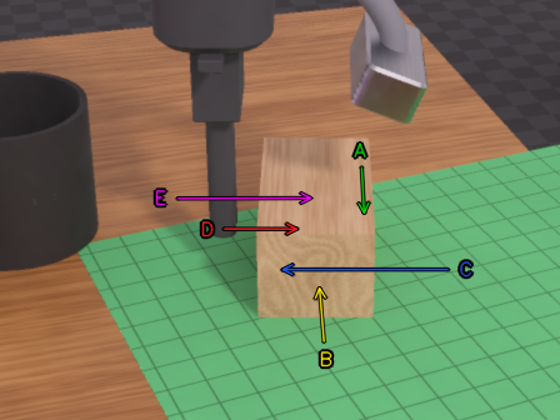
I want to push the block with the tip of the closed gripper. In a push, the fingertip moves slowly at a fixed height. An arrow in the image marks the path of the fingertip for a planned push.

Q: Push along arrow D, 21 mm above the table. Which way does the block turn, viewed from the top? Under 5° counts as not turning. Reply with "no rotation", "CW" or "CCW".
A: no rotation

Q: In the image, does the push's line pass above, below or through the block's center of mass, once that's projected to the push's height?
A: Through it

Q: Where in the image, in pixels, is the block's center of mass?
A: (316, 223)

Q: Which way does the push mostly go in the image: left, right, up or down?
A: right

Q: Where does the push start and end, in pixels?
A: From (223, 228) to (296, 228)
